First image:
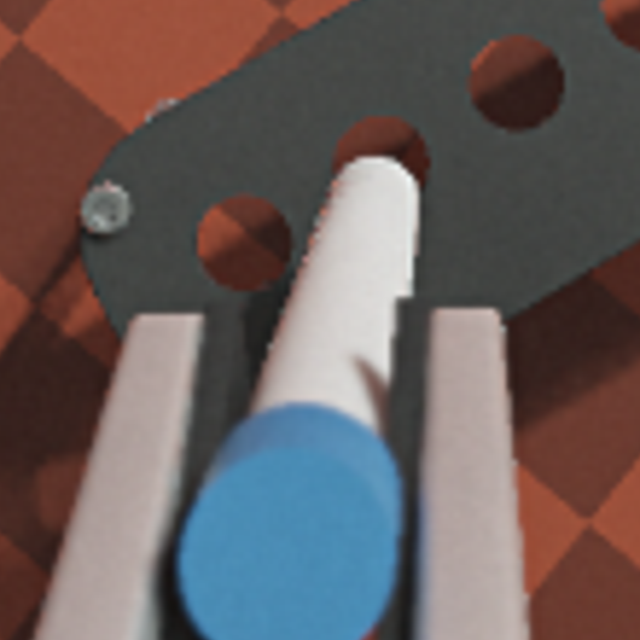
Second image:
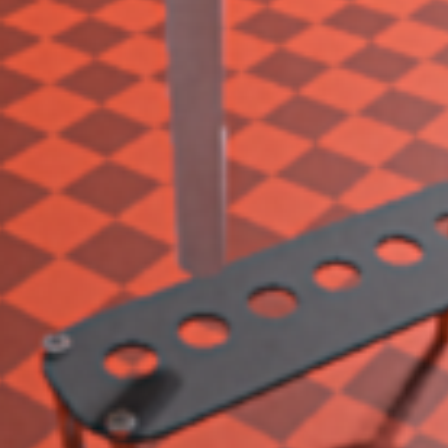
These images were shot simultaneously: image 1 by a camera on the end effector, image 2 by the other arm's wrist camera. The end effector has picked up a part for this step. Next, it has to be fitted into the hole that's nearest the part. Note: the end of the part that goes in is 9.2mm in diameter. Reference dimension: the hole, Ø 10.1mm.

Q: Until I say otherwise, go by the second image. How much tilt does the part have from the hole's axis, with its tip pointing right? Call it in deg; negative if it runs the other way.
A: -1
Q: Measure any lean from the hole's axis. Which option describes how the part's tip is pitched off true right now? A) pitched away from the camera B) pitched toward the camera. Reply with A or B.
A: B
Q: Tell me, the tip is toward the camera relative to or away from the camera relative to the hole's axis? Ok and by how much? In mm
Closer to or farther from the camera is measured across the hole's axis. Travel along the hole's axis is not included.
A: toward, 0.4 mm
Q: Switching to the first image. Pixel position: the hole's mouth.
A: (381, 164)
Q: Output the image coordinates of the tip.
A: (373, 204)
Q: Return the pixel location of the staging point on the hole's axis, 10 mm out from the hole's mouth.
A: (375, 187)
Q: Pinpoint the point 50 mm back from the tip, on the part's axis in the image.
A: (343, 326)
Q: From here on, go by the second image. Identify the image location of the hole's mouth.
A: (204, 329)
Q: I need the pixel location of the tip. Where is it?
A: (201, 264)
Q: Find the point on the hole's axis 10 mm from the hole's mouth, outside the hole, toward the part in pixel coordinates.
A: (202, 287)
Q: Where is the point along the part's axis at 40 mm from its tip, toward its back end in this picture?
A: (195, 46)
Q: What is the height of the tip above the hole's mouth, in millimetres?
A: 15.4 mm
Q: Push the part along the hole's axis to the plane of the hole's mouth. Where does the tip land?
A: (204, 330)
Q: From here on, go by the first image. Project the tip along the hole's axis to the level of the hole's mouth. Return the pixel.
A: (381, 168)
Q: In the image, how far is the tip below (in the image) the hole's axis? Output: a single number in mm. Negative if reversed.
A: +0.4
